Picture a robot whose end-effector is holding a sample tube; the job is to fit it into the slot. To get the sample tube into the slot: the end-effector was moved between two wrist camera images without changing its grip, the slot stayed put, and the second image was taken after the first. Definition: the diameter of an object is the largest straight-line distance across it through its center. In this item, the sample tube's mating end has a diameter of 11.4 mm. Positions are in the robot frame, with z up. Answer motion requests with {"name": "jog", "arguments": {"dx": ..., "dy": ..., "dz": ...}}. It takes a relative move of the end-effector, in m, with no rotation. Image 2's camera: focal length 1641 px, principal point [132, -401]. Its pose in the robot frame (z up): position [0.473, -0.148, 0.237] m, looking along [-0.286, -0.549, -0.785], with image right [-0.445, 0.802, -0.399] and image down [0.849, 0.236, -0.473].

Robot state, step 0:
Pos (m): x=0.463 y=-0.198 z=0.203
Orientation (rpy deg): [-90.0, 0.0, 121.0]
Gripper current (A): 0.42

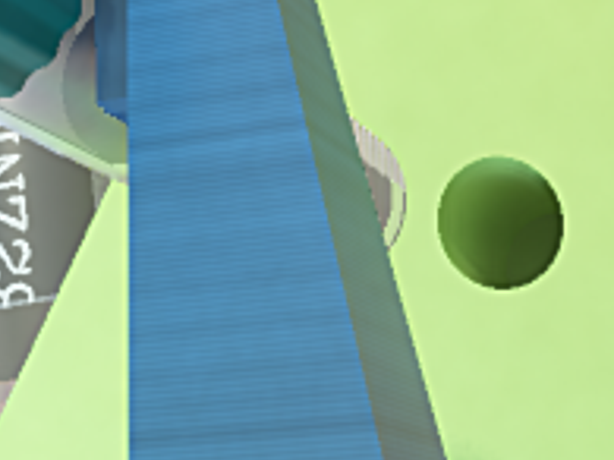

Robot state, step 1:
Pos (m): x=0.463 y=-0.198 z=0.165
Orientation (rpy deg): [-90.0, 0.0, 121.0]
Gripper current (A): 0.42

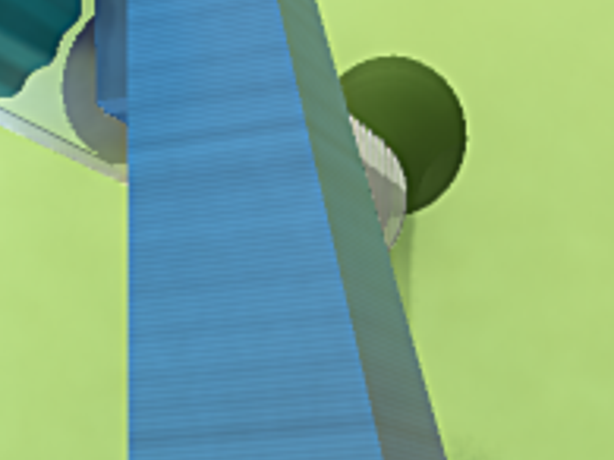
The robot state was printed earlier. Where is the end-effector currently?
x=0.463 y=-0.198 z=0.165
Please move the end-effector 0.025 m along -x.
{"name": "jog", "arguments": {"dx": -0.025, "dy": 0.000, "dz": 0.000}}
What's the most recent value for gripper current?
0.42 A
